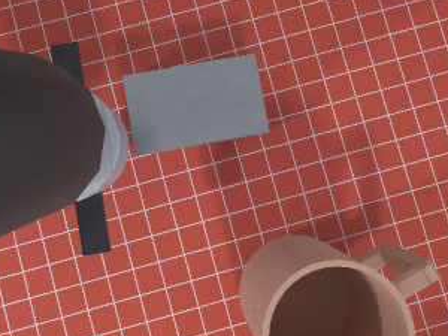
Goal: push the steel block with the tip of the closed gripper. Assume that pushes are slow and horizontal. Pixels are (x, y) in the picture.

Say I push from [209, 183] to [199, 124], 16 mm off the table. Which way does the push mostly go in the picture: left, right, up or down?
up

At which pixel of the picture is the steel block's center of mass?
[194, 106]

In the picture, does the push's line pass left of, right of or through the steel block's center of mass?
Through it

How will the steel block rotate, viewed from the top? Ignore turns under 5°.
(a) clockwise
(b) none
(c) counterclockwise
b
